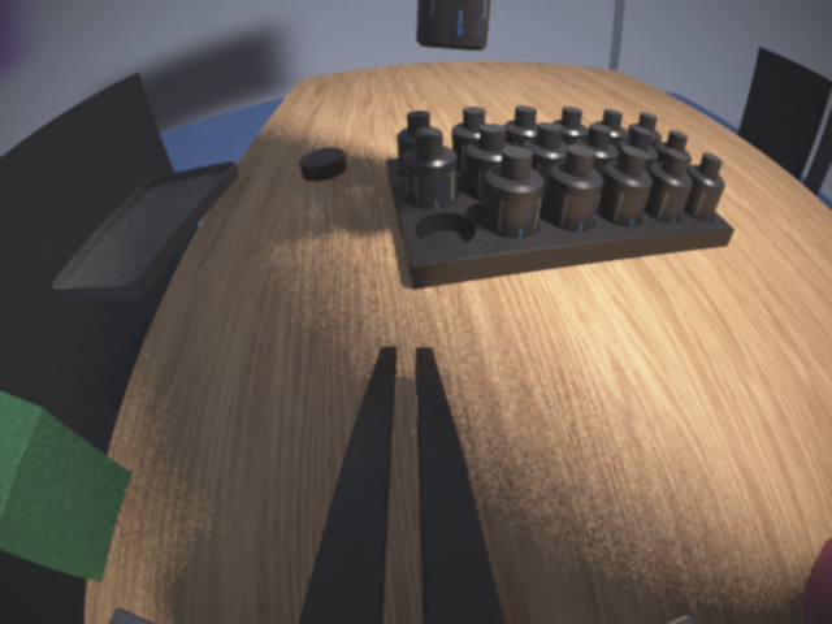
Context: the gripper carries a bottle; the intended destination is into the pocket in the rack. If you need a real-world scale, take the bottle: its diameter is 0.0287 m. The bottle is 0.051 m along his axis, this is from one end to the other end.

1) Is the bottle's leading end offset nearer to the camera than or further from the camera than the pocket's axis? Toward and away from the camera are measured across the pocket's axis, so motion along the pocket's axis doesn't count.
further
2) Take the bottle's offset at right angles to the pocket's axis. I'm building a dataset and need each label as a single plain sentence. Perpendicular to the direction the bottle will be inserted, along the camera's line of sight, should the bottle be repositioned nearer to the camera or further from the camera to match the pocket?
It should be repositioned nearer to the camera.
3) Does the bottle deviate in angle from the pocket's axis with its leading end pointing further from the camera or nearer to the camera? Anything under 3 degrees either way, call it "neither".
nearer
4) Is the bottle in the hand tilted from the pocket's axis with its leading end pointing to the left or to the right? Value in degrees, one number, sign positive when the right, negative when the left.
-5.0
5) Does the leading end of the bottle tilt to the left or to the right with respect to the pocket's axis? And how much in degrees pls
left, 5.0 degrees
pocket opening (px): [445, 229]
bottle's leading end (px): [451, 47]
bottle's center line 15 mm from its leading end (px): [453, 13]
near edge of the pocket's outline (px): [445, 247]
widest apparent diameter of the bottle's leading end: 61 px
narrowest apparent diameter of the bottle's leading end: 3 px
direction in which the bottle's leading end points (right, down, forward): [-0.03, 0.73, 0.68]
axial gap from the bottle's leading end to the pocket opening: 88.2 mm
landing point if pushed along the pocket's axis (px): [453, 220]
